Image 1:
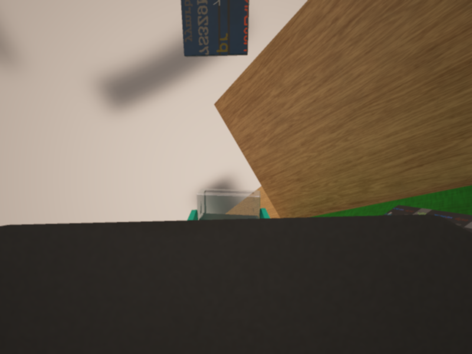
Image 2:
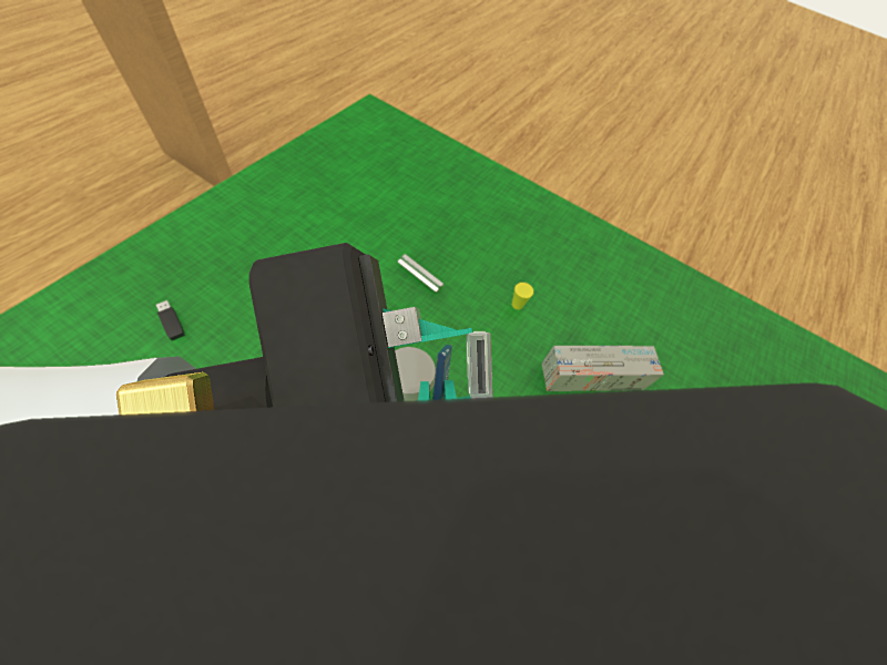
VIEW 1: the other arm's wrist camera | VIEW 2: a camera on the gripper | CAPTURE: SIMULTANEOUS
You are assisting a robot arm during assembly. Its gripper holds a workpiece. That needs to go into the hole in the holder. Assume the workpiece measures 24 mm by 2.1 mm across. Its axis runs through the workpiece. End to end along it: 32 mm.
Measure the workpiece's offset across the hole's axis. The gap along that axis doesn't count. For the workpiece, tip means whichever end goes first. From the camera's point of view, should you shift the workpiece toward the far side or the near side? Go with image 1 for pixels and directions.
The far side
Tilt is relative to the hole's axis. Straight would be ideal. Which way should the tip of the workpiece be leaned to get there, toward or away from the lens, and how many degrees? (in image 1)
Toward the lens, 5°
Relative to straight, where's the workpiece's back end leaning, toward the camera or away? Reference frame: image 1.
It's leaning toward the camera.
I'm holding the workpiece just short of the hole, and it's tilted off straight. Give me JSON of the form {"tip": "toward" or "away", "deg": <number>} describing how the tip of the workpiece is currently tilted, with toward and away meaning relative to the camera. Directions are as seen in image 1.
{"tip": "away", "deg": 5}
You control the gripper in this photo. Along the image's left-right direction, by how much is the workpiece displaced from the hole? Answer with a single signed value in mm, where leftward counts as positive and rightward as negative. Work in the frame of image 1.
+5.5 mm
